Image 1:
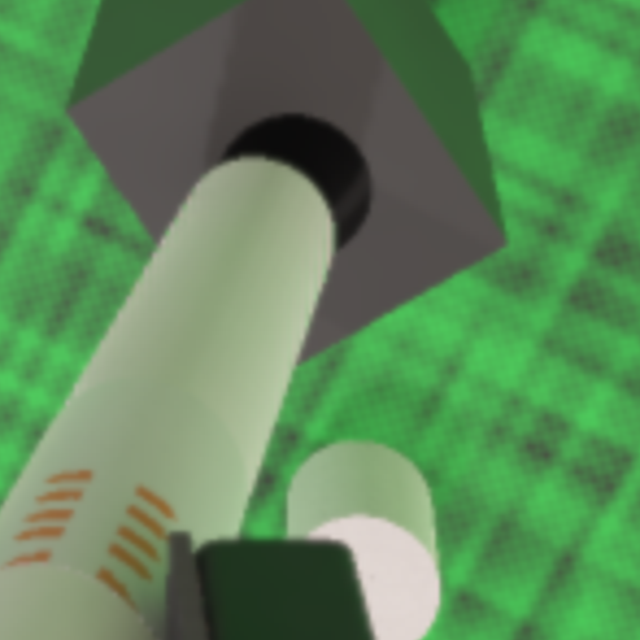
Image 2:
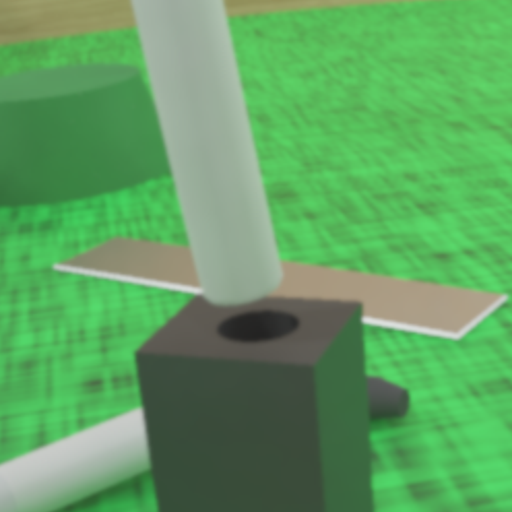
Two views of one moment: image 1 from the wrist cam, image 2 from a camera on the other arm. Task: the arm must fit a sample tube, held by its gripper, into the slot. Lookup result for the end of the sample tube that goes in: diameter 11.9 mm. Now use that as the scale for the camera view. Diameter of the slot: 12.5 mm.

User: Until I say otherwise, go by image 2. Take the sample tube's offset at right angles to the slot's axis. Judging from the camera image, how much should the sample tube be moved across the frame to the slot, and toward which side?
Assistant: 2 mm toward the right

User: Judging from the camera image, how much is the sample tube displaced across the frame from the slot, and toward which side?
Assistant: 2 mm toward the left

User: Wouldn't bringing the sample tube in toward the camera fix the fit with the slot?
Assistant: No

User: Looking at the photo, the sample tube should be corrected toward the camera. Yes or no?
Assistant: No

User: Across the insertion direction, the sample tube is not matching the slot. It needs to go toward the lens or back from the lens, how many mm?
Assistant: Back from the lens, 2 mm.

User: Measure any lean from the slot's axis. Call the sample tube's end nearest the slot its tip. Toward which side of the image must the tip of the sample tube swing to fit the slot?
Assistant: Left

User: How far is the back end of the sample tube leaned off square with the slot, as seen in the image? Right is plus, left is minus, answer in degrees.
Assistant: -7.5°

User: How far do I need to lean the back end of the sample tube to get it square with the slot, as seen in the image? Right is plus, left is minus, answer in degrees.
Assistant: 7.5°
